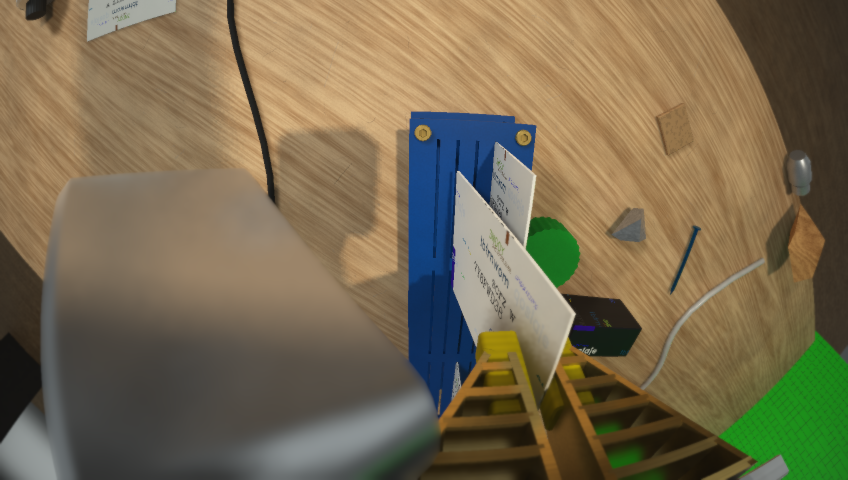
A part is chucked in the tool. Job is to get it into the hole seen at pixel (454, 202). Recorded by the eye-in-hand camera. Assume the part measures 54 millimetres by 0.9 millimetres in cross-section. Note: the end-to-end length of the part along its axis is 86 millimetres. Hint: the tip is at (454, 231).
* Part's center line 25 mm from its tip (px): (471, 263)
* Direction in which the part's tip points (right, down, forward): [-0.17, -0.49, 0.86]
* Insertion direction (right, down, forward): [-0.01, -0.44, 0.90]
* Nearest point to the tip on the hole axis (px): (456, 208)
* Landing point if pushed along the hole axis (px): (453, 224)
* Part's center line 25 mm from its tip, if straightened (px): (461, 260)
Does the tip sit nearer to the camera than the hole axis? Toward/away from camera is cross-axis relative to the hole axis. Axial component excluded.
No
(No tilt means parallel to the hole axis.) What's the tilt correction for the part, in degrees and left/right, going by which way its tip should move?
8° right
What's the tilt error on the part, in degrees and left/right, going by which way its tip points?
8° left
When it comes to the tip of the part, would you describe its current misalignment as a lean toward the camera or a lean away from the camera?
Toward
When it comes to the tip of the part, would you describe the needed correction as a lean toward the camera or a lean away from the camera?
Away
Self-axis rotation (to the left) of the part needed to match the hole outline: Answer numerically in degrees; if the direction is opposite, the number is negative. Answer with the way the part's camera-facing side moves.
-1
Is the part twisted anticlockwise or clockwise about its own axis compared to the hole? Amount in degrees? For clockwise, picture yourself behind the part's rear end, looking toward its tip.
Anticlockwise, 1°
